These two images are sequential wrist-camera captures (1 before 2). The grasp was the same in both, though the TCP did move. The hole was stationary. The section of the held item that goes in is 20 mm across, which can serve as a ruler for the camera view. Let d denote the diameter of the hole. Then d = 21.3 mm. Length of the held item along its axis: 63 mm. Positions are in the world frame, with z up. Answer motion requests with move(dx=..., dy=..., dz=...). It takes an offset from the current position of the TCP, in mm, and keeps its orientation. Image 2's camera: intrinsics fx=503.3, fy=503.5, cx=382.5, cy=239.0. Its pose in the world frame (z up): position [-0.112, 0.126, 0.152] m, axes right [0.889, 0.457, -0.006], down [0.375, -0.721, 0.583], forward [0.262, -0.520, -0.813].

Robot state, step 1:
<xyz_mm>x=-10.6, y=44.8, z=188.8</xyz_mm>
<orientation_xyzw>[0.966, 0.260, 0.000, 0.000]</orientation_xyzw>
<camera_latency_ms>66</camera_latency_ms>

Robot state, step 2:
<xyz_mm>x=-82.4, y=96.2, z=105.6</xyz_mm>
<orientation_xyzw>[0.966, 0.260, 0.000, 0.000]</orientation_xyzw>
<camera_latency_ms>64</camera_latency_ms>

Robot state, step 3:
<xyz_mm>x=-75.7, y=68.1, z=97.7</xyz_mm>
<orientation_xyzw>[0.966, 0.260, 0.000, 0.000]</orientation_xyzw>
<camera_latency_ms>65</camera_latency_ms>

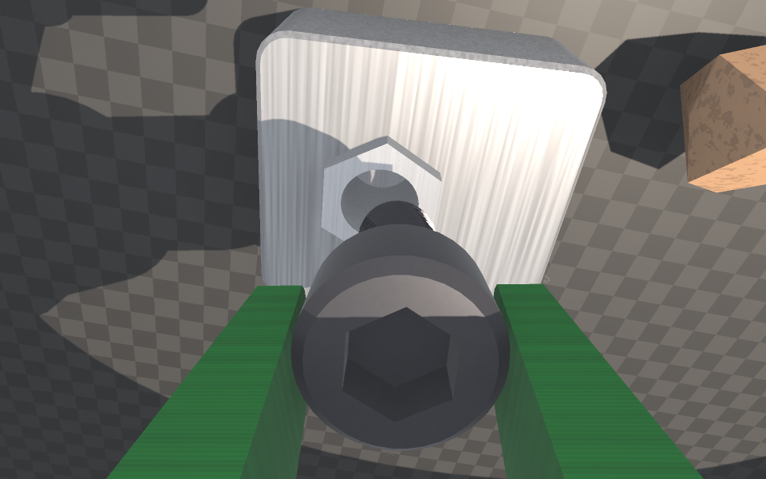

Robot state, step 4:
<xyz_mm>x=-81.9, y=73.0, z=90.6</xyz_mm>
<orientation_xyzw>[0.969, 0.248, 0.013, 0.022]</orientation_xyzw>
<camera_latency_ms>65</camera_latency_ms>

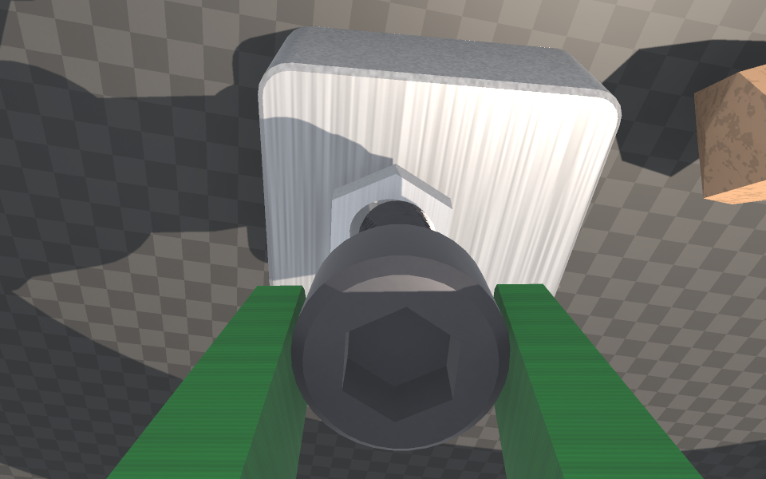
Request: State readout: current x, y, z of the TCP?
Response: x=-81.9, y=73.0, z=90.6
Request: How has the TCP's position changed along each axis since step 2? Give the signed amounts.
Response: x=0.5, y=-23.2, z=-15.0
